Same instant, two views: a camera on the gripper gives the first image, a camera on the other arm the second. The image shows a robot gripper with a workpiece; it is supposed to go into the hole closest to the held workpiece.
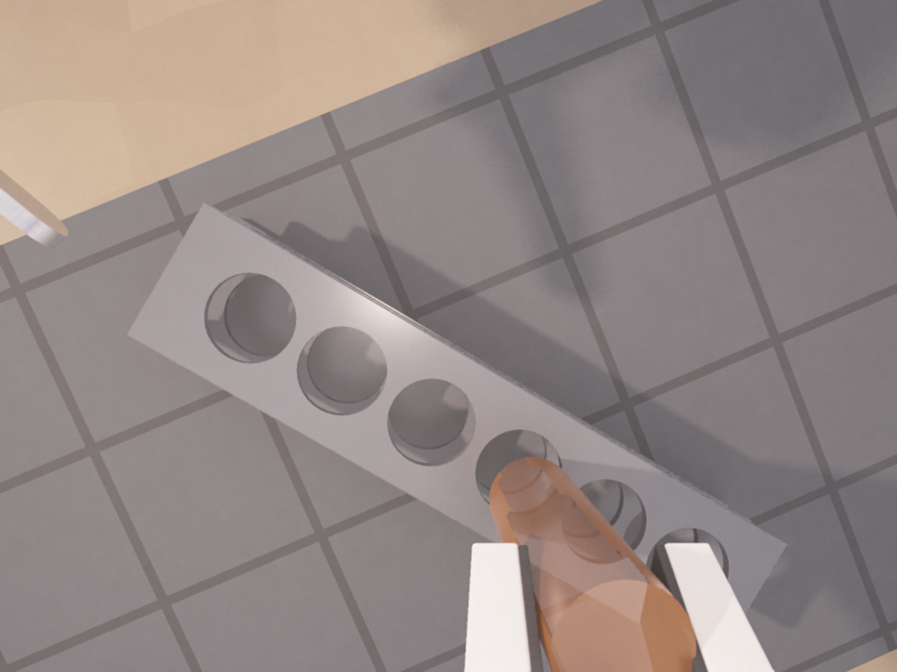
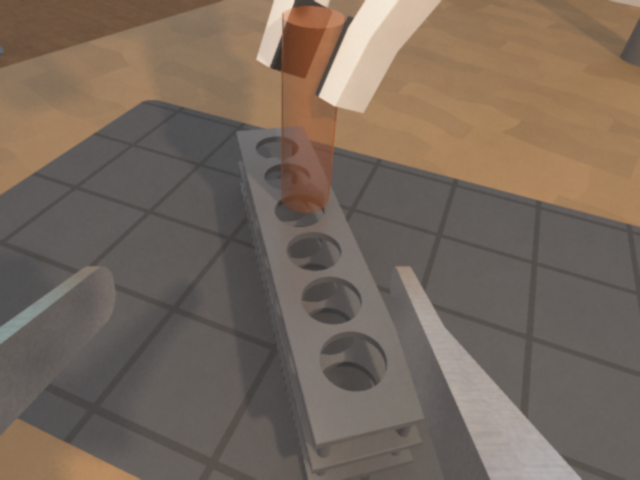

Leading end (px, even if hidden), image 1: (531, 497)
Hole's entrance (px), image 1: (518, 472)
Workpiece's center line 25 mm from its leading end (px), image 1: (548, 526)
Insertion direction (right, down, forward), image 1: [-0.06, -0.06, 1.00]
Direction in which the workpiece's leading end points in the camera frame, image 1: [-0.06, -0.06, 1.00]
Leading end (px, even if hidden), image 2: (305, 198)
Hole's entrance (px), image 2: (299, 210)
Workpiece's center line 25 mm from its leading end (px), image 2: (307, 157)
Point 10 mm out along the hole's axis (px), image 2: (300, 194)
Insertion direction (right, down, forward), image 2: [-0.06, 0.72, 0.69]
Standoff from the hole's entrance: 1.7 mm
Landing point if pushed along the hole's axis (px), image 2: (304, 201)
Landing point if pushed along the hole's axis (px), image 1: (530, 496)
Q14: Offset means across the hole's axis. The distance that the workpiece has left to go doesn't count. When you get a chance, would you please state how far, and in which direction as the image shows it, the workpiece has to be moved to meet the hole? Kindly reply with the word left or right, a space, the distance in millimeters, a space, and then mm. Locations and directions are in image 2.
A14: left 2.5 mm
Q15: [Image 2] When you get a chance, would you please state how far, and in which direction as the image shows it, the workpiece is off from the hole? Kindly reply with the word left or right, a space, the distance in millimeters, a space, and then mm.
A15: right 2.5 mm
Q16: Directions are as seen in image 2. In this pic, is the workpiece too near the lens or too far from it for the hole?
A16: Too far
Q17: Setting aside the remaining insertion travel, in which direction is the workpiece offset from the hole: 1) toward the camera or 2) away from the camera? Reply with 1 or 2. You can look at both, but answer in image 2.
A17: 2
